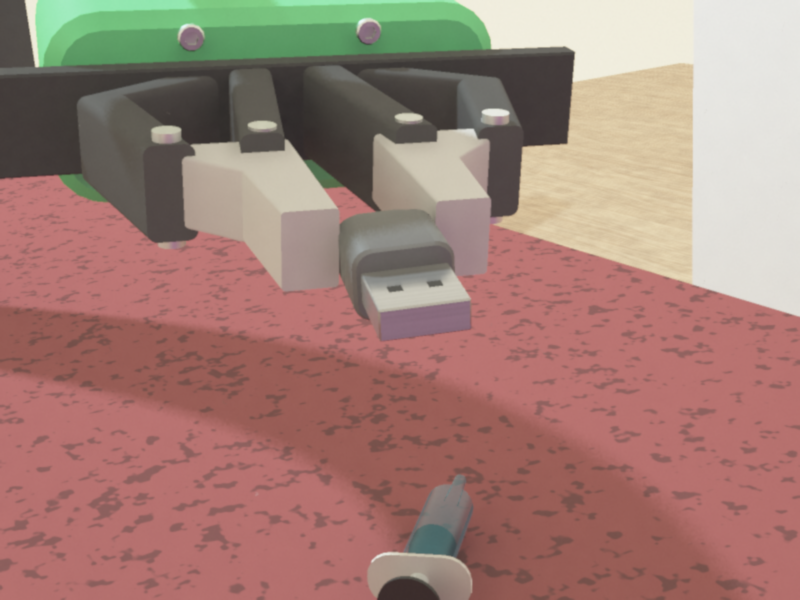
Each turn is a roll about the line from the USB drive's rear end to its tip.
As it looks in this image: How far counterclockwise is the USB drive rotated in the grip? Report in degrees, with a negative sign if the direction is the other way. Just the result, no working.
4.2
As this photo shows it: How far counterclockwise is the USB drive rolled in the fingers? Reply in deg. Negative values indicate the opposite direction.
4.2
